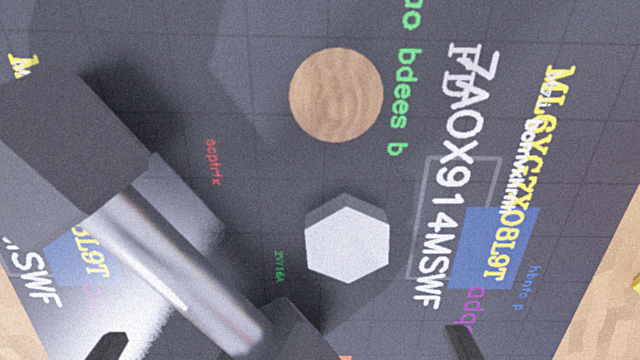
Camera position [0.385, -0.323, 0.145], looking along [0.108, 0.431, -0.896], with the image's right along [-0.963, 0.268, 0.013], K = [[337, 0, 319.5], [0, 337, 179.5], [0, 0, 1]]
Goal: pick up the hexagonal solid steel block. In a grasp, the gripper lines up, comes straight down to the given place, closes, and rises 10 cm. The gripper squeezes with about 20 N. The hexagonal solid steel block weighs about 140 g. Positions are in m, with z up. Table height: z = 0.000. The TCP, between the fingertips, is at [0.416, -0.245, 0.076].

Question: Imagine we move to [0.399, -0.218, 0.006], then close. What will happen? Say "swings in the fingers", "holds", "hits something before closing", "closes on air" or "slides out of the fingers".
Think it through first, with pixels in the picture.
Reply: Open fingertips: [254, 246] and [436, 242]
Their height above the table: 0.006 m
Way in: clear.
The fingers overlap it by 0.007 m from their tips.
Width at the pads: 0.039 m
Once gripped, the pads press on it head-on.
Weight: about 140 g
Center of mass: [346, 239], 0.004 m horizontally from the middle of where it's gripped
The pads can hold that.
Answer: holds

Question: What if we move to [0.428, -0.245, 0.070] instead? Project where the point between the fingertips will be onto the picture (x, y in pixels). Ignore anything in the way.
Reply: [250, 324]

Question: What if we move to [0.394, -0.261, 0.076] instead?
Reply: [346, 275]

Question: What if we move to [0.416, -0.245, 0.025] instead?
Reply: [295, 229]
